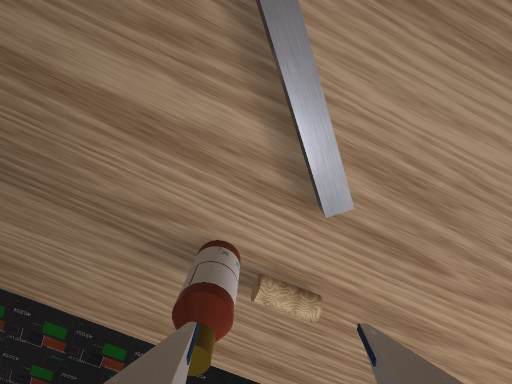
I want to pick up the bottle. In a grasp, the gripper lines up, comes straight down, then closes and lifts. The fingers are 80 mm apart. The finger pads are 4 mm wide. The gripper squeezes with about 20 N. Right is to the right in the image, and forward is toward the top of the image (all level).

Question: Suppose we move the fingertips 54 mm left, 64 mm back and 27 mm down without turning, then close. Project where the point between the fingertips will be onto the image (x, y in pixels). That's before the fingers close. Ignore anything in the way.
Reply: (192, 371)

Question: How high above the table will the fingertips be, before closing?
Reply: 137 mm

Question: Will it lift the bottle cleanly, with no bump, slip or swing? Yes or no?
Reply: No
